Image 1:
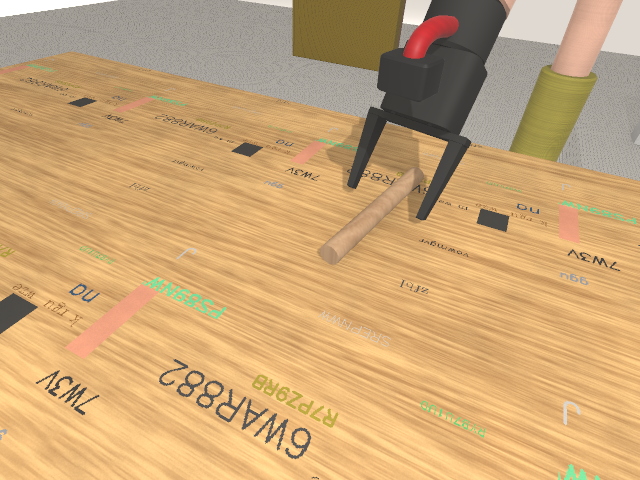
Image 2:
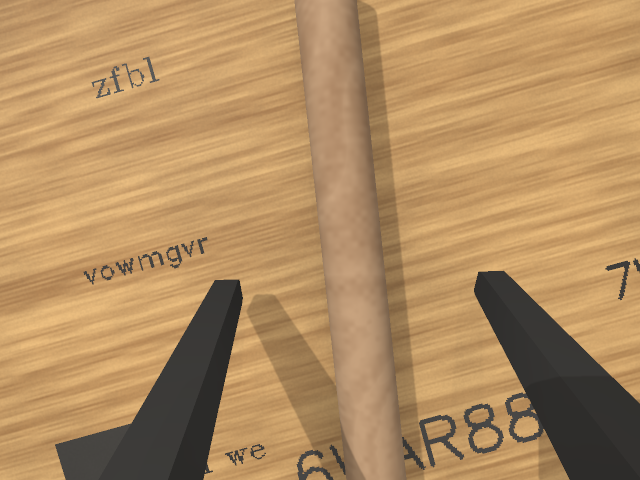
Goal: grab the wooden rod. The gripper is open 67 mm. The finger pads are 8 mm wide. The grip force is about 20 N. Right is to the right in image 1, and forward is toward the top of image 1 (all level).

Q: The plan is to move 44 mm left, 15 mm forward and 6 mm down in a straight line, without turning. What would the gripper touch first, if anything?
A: The wooden rod
